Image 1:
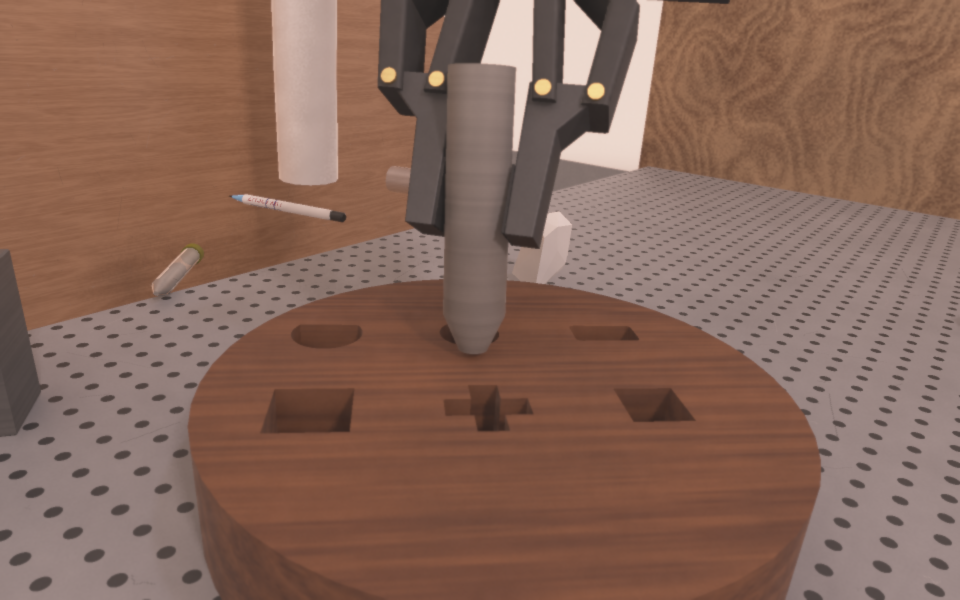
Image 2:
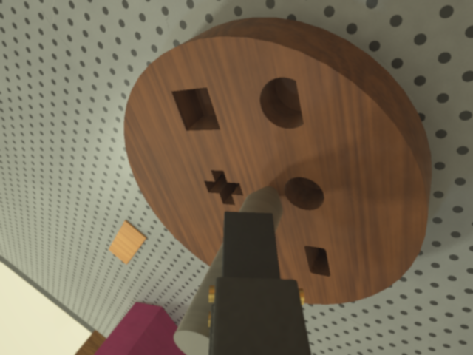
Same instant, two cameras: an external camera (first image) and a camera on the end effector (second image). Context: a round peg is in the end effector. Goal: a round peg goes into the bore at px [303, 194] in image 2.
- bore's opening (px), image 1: (469, 333)
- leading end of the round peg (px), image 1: (472, 349)
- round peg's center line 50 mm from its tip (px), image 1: (478, 191)
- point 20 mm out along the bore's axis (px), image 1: (472, 278)
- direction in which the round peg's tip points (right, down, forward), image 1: [-0.03, 0.97, 0.26]
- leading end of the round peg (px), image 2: (269, 193)
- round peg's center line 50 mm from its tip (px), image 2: (236, 267)
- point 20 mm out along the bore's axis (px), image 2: (289, 220)
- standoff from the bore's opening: 2.5 mm
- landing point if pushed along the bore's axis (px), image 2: (271, 190)
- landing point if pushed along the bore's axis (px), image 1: (472, 356)

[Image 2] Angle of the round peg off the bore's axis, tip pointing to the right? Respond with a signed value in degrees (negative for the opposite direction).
-6

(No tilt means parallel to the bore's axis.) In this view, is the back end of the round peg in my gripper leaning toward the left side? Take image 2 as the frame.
No

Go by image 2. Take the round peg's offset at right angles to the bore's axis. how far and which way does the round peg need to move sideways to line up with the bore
14.9 mm right

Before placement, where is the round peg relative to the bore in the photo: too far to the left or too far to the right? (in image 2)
It's too far to the left.

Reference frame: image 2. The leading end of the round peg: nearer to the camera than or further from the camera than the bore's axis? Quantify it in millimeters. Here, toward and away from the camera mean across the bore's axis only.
further, 9.0 mm

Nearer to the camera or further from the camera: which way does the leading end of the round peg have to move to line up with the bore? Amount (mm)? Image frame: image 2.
nearer, 9.0 mm

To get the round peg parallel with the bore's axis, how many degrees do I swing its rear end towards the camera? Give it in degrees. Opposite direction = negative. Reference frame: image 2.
-4

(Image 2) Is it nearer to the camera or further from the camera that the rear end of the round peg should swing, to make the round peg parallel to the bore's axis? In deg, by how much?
further, 4 degrees

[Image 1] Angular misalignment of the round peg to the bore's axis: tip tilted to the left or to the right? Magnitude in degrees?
right, 1 degree
